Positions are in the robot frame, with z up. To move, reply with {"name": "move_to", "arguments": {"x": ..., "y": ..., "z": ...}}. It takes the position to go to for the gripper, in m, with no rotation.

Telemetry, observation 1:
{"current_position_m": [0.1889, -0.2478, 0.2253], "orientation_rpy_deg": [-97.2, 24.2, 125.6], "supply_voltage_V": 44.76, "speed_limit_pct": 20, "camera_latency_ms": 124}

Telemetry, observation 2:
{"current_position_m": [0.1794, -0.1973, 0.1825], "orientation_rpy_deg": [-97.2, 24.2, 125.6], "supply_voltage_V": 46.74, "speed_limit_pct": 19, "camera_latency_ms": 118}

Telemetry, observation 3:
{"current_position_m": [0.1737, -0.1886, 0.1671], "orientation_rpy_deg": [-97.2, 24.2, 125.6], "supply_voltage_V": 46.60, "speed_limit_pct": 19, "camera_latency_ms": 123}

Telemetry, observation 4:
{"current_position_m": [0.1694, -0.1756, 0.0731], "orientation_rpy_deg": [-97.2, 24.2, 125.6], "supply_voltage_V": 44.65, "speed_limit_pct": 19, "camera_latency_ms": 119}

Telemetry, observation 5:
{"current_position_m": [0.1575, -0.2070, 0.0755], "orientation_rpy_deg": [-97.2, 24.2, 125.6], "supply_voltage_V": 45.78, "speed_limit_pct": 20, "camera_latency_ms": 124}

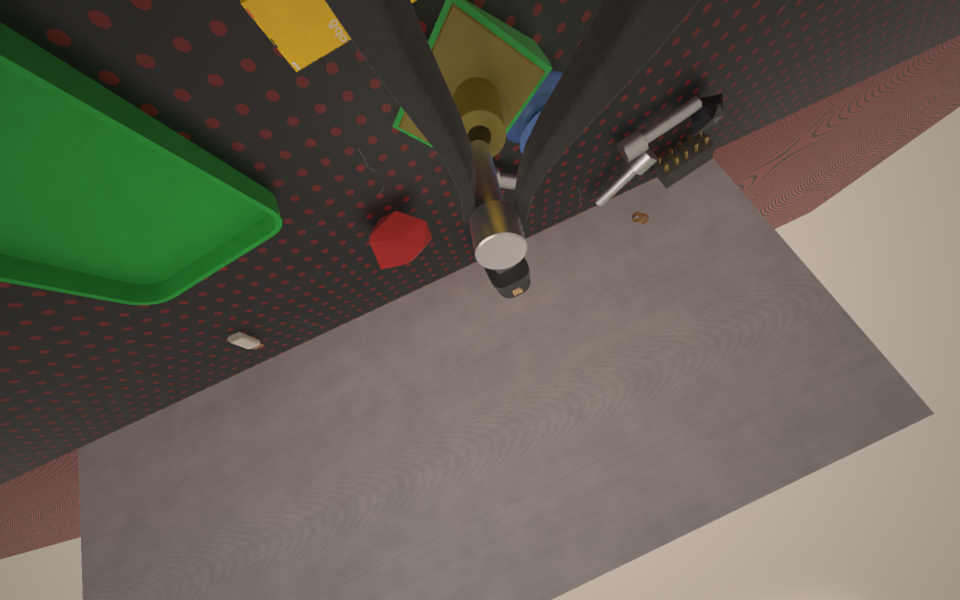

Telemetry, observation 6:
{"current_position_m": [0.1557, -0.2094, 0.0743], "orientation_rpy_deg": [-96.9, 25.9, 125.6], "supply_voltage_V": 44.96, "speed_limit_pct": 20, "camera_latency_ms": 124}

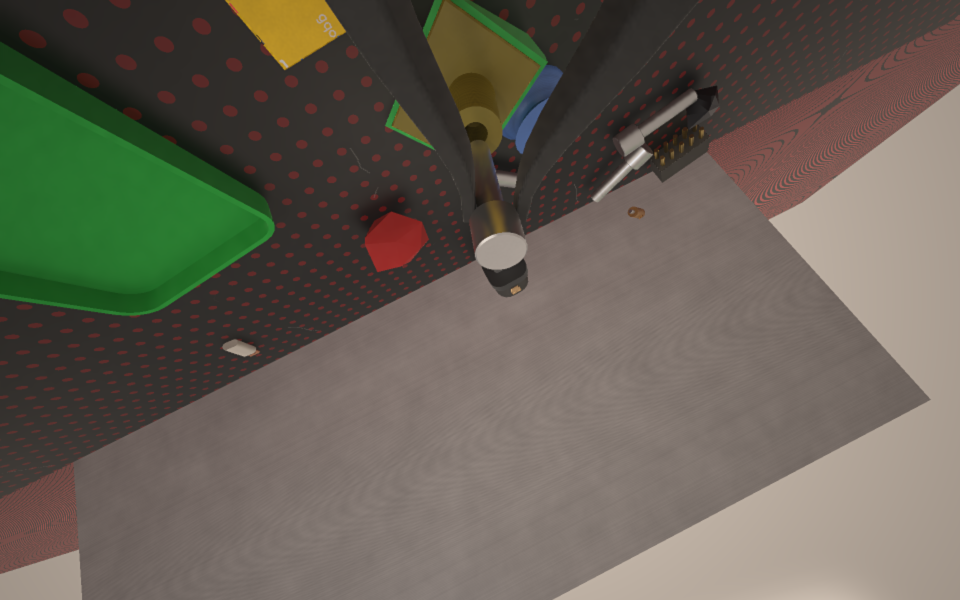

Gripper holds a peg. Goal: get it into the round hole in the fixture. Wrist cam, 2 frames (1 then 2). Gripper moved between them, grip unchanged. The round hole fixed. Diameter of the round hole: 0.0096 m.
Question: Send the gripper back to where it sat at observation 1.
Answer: {"name": "move_to", "arguments": {"x": 0.1889, "y": -0.2478, "z": 0.2253}}
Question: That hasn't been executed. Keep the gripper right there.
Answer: {"name": "move_to", "arguments": {"x": 0.1557, "y": -0.2094, "z": 0.0743}}
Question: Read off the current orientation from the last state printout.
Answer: [-96.9, 25.9, 125.6]
